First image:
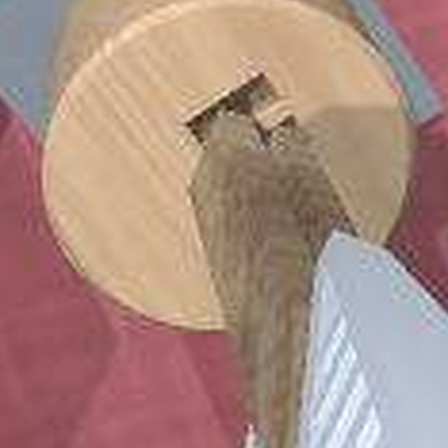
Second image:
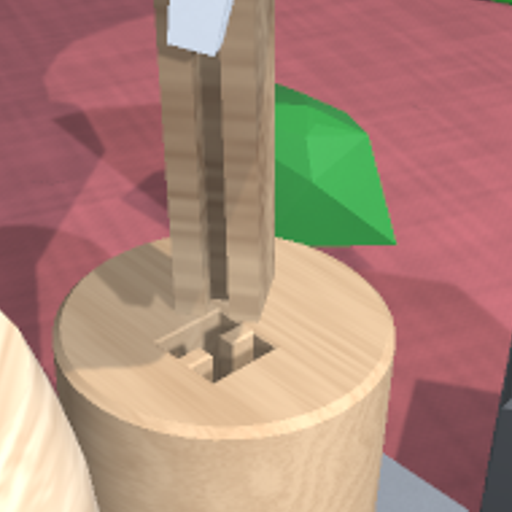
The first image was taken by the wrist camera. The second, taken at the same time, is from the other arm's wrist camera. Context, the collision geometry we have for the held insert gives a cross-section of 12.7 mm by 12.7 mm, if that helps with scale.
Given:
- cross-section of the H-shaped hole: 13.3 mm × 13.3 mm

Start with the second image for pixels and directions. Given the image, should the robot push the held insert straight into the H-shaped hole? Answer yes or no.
No. Tilt the held insert's tail end 2° right and 2° farther from the camera, pivoting on its tip. Roll it 35° clockwise, as seen from its tail end. Move the held insert 1.5 mm left. Then push it straight in.
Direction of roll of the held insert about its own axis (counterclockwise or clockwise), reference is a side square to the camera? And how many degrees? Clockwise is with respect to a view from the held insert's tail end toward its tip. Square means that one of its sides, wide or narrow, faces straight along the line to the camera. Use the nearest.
14° clockwise
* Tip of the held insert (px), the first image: (246, 161)
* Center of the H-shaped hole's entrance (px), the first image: (248, 134)
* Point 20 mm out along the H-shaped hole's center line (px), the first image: (266, 195)
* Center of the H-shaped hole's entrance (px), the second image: (216, 344)
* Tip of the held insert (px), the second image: (226, 292)
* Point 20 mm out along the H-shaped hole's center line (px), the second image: (216, 236)
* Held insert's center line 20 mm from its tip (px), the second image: (222, 180)
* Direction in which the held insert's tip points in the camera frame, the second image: [0.06, 0.76, 0.64]
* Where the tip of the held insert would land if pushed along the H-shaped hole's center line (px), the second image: (225, 344)
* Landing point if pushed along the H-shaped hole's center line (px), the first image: (238, 132)
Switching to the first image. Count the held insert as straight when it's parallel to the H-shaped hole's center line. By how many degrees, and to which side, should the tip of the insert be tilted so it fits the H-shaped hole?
3° to the right
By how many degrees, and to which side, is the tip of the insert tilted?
3° to the left
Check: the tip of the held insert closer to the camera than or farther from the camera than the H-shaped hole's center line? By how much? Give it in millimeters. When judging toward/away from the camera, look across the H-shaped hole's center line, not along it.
0.7 mm closer
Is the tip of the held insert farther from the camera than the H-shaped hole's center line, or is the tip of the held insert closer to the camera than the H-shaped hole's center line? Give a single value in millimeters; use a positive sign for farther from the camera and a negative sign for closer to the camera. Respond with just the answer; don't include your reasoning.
-0.7
